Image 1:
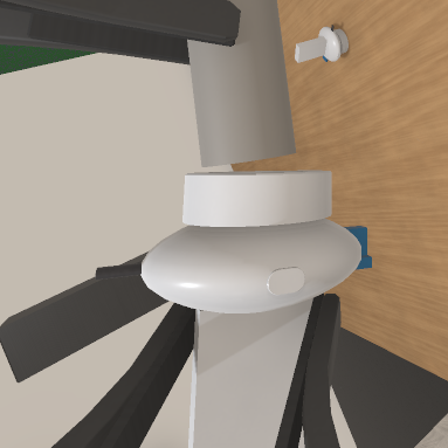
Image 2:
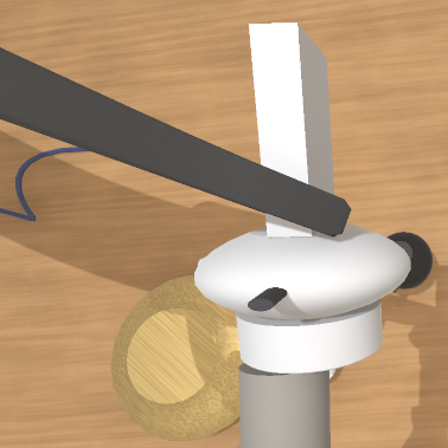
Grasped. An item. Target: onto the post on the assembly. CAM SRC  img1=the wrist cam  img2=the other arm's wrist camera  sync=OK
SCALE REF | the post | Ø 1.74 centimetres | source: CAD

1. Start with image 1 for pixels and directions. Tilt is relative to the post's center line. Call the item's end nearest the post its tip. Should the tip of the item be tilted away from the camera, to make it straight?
No
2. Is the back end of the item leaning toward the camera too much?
Yes
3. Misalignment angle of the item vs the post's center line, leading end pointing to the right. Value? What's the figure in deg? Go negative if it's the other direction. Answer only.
8.5
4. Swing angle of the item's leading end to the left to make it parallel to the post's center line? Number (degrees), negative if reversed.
8.5
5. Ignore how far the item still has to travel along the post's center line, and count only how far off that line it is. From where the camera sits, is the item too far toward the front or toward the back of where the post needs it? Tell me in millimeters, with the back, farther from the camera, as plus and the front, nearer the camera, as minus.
+5.6 mm
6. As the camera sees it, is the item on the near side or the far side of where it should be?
the far side
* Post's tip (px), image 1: (250, 159)
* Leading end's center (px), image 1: (261, 171)
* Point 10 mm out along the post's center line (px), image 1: (256, 211)
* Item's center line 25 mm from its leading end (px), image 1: (257, 299)
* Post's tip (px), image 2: (285, 363)
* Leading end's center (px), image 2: (314, 345)
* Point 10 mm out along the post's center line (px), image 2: (284, 314)
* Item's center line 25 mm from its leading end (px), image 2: (305, 226)
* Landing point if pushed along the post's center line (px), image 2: (314, 359)
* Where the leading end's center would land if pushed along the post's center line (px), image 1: (260, 157)
